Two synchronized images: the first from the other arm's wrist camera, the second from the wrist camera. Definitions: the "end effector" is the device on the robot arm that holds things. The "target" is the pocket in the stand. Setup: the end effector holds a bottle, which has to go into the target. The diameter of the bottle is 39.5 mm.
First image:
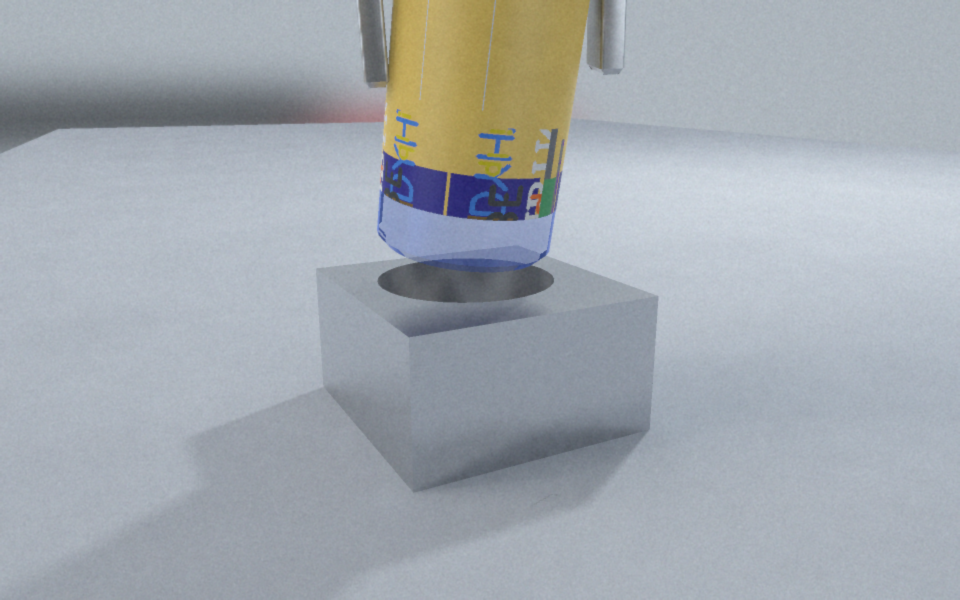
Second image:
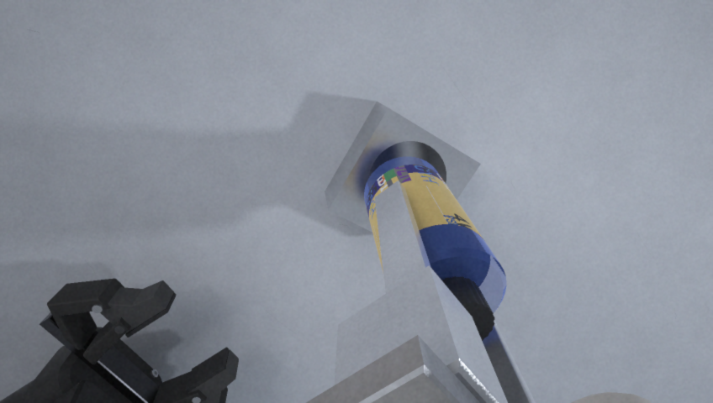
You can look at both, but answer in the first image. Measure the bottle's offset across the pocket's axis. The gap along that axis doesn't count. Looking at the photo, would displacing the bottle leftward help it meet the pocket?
No
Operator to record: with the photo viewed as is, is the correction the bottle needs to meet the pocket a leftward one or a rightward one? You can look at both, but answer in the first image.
Rightward
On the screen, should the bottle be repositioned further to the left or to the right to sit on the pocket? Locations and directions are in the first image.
It should be repositioned further to the right.
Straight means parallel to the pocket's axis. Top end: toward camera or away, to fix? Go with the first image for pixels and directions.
away
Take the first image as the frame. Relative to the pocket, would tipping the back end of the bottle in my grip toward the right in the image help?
No
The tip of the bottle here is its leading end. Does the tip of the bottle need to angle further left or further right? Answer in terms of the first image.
Further right
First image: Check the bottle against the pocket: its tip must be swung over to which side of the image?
Right
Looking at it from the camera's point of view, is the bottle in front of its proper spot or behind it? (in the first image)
front
